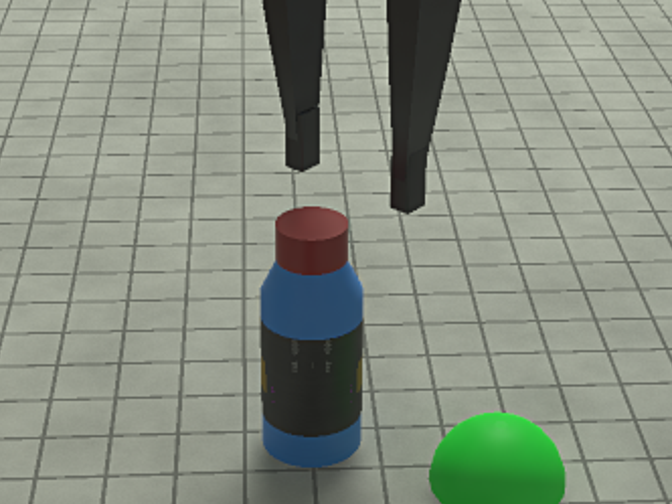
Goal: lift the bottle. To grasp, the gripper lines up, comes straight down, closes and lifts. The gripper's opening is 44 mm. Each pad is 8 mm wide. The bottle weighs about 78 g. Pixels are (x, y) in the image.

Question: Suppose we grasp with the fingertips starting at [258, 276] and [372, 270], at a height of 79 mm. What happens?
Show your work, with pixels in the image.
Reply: Way in: clear.
The fingers overlap it by 20 mm from their tips.
Width at the pads: 30 mm
Once gripped, the pads press on it about 25° from head-on.
Weight: about 78 g
Center of mass: [311, 346], 3 mm horizontally from the middle of where it's gripped
The pads can hold that.
Answer: It's held firmly, and lifts cleanly.
